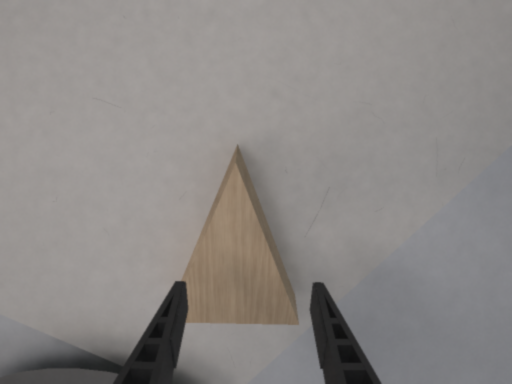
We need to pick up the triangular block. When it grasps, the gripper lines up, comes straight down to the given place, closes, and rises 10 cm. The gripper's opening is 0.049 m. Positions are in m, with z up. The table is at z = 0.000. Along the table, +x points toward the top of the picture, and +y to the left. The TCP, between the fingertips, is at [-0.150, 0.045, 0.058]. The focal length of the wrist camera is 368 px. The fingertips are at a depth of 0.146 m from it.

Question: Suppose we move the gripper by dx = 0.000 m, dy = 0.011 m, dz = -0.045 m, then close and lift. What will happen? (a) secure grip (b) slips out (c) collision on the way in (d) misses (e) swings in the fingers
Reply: a
